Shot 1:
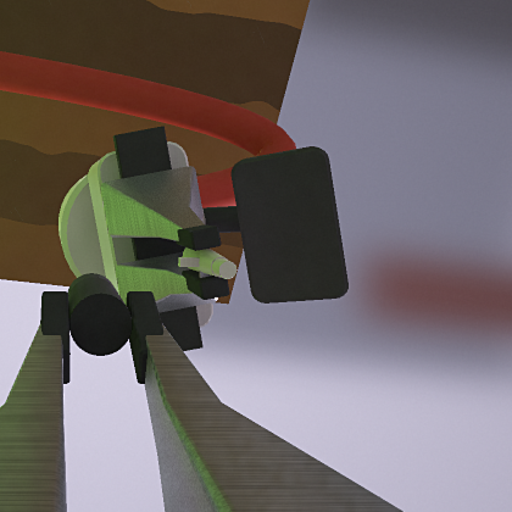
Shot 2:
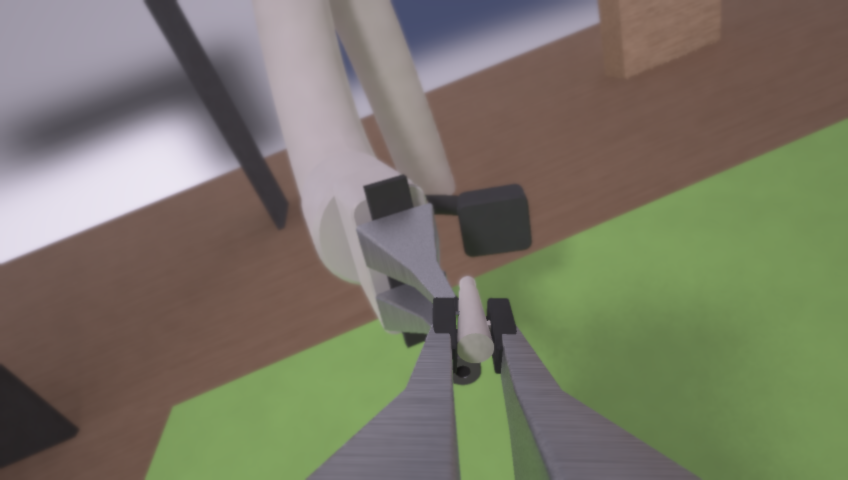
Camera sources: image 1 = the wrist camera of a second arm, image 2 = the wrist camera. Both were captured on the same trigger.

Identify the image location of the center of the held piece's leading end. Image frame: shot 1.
[227, 270]

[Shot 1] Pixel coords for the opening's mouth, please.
[91, 297]

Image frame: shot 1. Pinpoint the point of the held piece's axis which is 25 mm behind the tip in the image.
[198, 257]

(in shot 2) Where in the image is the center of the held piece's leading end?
[467, 282]

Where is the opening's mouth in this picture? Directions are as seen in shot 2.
[462, 371]

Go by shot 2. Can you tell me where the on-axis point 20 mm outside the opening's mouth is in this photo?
[466, 425]

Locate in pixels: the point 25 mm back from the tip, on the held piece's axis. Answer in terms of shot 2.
[474, 341]

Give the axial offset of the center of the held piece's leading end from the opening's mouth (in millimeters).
1.6 mm

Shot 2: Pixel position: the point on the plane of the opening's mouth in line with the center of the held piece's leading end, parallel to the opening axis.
[467, 279]

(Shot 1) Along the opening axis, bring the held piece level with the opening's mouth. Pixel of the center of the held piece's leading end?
[230, 271]

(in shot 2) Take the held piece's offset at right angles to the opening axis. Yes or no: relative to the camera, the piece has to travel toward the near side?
No

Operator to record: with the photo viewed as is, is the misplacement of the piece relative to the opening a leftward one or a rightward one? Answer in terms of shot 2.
Rightward
